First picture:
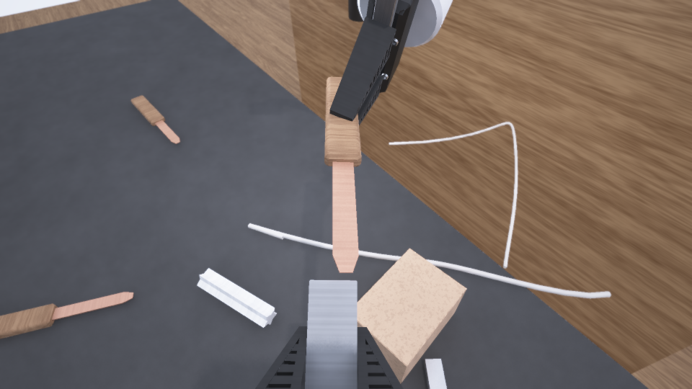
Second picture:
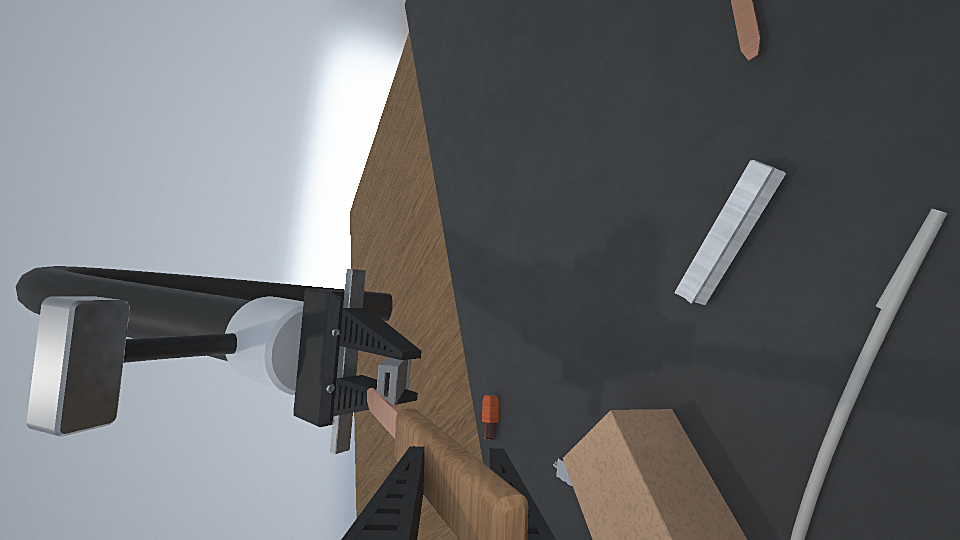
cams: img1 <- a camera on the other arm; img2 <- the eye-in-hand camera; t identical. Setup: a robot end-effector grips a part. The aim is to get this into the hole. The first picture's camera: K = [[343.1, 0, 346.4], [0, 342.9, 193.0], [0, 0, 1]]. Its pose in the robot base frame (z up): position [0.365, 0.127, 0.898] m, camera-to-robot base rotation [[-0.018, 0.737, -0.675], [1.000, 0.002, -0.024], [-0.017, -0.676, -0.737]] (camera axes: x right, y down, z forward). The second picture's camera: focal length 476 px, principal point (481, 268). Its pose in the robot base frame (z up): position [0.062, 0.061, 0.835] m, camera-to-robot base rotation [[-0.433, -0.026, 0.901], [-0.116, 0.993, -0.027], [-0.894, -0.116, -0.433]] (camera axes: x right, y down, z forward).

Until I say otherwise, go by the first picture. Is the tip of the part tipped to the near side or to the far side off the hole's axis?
Near side
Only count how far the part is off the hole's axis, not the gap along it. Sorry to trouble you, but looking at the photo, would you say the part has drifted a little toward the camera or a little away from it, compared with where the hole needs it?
toward
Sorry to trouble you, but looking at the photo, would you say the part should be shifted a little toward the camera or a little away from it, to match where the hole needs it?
away
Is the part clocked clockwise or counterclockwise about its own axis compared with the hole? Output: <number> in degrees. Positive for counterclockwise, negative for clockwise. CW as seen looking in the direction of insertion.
3
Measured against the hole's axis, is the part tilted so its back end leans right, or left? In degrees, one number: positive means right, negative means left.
-1
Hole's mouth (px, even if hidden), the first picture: (333, 280)
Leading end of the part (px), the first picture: (346, 272)
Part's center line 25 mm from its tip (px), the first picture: (344, 222)
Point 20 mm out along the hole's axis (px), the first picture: (334, 233)
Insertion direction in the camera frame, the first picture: [-0.01, 0.95, -0.31]
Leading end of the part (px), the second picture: (367, 395)
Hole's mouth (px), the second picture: (386, 385)
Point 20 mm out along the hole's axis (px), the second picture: (378, 394)
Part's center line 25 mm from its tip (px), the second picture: (379, 407)
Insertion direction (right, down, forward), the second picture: [-0.02, 0.02, 1.00]
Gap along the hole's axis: 2.8 mm
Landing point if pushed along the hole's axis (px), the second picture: (368, 394)
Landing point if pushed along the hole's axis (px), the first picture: (346, 279)
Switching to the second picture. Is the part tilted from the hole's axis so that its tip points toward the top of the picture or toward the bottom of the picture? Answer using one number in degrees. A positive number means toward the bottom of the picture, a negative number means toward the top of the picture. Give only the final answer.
0
